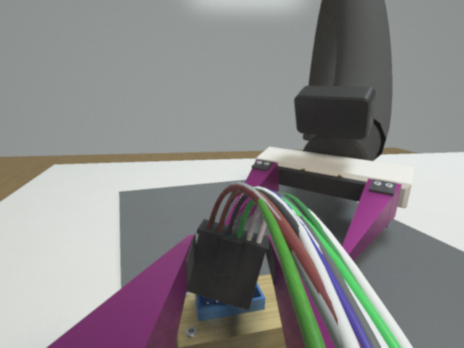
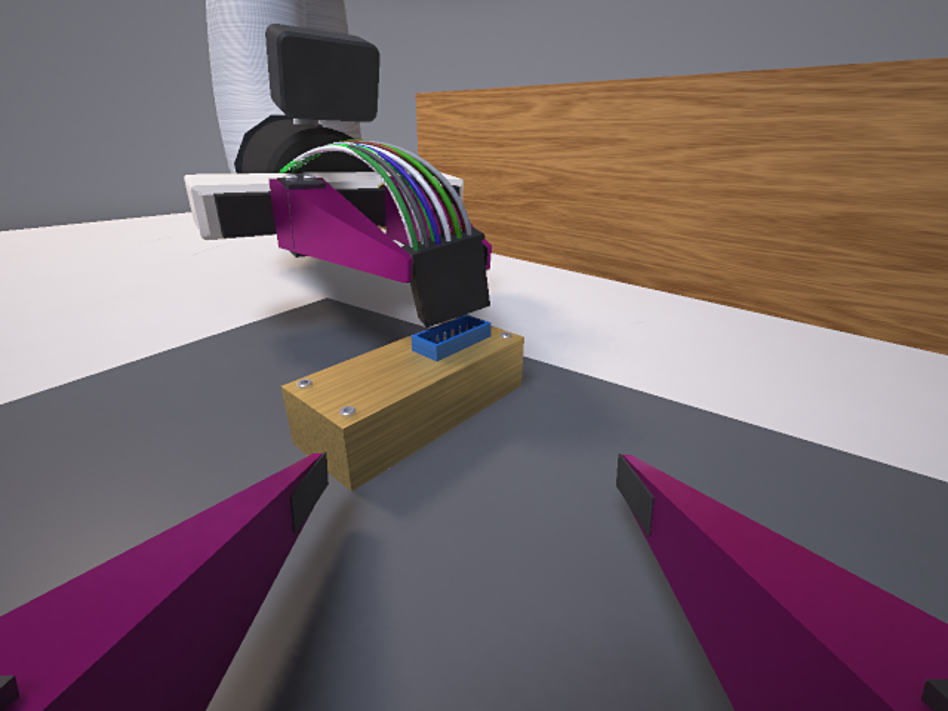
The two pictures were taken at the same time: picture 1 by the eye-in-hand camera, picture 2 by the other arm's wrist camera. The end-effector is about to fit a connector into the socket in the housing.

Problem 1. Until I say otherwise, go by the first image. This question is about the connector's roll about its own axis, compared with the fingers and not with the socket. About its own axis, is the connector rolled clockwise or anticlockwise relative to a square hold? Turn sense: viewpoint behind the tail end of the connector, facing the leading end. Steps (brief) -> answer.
Across its leading end, its midline runs from [189, 284] to [250, 302]
Square in the fingers, that would run from [188, 287] to [250, 299]
So it's rolled about 9° clockwise
So: clockwise
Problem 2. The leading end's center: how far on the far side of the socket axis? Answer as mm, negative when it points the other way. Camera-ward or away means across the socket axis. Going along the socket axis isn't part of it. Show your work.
The first image: leading end at [219, 293], socket at [229, 293]
The second image: leading end at [454, 311], socket at [452, 328]
Let g be the gap along the axis, d the offset away from the first image's camera, and s the offset to the right in the first image
s ≈ -4.4 mm
In the first image it looks -0.1 mm out along the axis: 0.77 g + 0.63 d + 0.01 s = -0.1
In the second image it looks 6.9 mm out along the axis: 0.92 g - 0.33 d - 0.21 s = 6.9
Solving: g = 4.5 mm, d = -5.6 mm
So: -5.6
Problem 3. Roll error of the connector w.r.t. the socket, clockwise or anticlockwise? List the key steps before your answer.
Across its leading end, its midline runs from [189, 284] to [250, 302]
Matched to the socket, that would run from [188, 292] to [248, 293]
So it's rolled about 24° clockwise
So: clockwise
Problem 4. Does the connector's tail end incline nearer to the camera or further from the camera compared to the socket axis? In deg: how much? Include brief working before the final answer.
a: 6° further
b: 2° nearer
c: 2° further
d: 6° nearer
Leading end at [219, 293]
20 mm back along its center line: [229, 253]
If it were straight, that would be at [220, 253]
The difference has a component of 0.9 px further from the camera
At about 1.3 px/mm, that's 0.9 / 1.3 = 0.7 mm
Its tail end leans asin(0.7 / 20) = 2° that way, so its leading end points nearer to the camera
So: c
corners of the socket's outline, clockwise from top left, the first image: [197, 289], [254, 281], [262, 296], [200, 306]
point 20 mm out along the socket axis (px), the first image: [230, 255]
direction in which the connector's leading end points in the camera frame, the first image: [-0.22, 0.95, 0.23]
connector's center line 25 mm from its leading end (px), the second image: [443, 253]
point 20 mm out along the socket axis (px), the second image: [452, 279]
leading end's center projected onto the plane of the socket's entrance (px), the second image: [454, 322]
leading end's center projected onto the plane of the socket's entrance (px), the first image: [219, 301]
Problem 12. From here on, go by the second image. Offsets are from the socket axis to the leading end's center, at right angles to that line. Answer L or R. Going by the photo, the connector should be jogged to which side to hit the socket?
L
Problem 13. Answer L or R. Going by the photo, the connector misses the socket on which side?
R
